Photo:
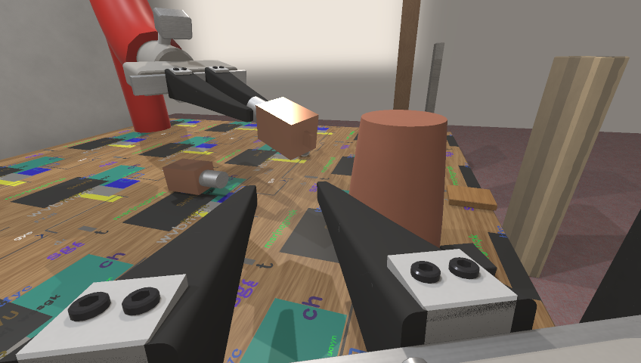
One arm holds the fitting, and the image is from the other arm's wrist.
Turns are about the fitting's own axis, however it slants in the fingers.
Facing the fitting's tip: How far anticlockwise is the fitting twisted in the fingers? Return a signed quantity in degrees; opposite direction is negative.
+6
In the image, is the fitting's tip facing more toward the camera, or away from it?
toward
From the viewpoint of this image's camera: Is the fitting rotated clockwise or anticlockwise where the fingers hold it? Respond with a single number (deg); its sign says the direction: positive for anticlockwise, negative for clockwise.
+6
